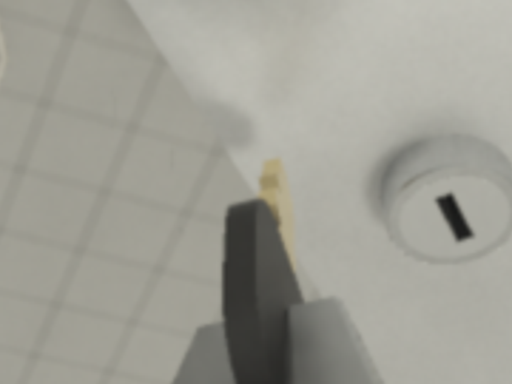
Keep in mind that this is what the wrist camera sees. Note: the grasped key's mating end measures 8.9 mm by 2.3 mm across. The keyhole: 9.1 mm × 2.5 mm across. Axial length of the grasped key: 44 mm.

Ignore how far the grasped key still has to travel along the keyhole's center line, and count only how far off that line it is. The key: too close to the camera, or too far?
Too close

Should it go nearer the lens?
No

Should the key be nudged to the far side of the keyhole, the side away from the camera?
Yes

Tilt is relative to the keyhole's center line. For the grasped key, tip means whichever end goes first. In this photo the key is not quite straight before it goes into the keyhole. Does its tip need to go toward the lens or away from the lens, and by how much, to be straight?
Toward the lens, 6°

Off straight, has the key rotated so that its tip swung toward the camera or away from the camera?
Away from the camera

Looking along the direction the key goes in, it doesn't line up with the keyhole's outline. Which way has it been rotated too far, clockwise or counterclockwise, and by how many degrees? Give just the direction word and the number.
clockwise 10

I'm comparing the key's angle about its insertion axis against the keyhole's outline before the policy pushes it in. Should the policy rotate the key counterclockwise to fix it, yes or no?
Yes.

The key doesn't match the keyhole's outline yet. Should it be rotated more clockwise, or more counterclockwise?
It should be rotated more counterclockwise.

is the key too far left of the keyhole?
yes
